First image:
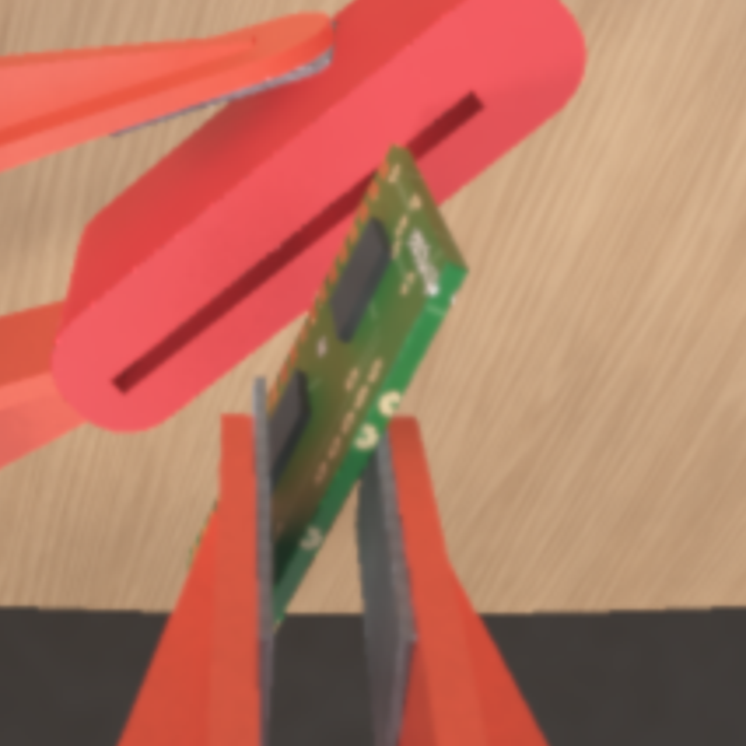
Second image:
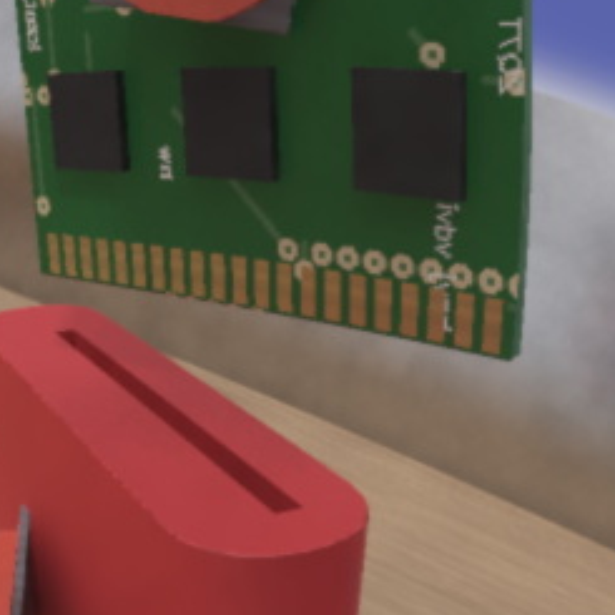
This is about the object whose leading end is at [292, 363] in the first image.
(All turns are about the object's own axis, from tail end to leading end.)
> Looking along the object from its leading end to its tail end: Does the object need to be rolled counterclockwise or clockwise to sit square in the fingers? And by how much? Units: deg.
23° clockwise
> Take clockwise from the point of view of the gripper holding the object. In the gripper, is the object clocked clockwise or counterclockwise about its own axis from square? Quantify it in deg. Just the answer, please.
23° clockwise
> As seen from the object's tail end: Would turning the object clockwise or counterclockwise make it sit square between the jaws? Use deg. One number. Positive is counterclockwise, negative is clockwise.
23
